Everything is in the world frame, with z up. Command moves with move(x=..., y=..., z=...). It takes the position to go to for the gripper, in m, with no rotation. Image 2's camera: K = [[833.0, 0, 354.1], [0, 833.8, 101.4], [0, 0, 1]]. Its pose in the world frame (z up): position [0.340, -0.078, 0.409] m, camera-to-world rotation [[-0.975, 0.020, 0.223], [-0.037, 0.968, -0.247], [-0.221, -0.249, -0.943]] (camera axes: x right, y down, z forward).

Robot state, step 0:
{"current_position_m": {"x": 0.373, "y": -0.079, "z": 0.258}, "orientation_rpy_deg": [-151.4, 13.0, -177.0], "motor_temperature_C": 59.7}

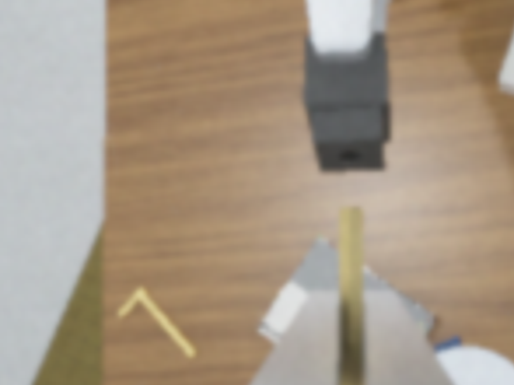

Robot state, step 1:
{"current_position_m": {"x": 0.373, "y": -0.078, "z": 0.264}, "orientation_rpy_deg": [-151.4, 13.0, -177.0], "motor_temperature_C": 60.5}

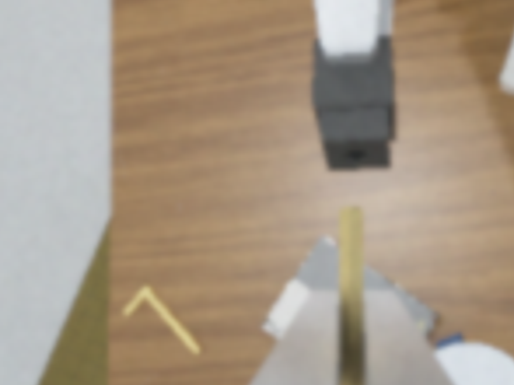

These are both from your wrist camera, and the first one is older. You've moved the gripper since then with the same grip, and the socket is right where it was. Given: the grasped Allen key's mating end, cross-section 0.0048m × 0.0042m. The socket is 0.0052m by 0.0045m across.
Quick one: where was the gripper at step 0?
{"x": 0.373, "y": -0.079, "z": 0.258}

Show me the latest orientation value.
[-151.4, 13.0, -177.0]
